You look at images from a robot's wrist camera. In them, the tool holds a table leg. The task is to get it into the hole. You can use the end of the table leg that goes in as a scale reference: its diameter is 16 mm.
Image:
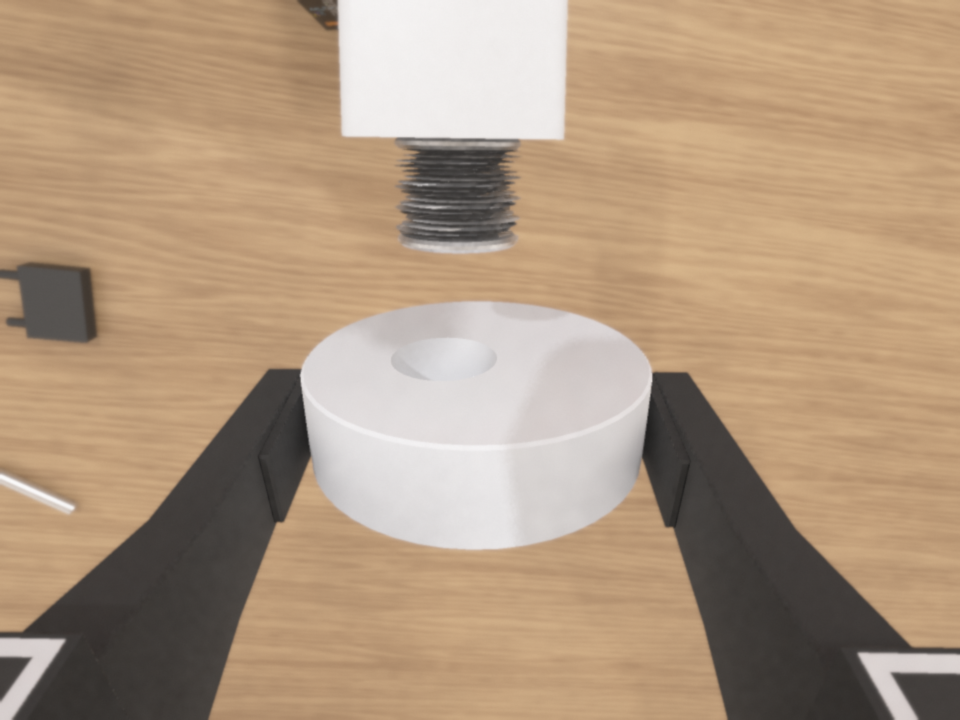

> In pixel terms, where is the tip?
(457, 242)

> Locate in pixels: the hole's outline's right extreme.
(496, 356)

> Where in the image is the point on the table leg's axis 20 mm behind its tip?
(458, 71)

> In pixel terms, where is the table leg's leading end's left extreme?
(401, 242)

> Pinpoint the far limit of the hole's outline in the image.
(444, 337)

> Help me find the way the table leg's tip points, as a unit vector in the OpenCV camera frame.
[-0.01, 0.94, 0.35]

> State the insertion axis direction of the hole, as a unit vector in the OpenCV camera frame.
[0.00, 0.91, 0.41]

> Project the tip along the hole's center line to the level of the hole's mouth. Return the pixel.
(460, 394)

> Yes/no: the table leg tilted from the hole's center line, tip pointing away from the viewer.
No

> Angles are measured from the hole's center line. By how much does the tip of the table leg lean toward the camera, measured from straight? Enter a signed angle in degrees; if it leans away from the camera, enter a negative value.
3°

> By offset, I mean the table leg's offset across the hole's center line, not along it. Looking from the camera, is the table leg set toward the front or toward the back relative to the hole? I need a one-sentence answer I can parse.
It is set toward the front.

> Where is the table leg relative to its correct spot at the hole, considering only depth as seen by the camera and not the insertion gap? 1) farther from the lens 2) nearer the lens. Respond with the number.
2
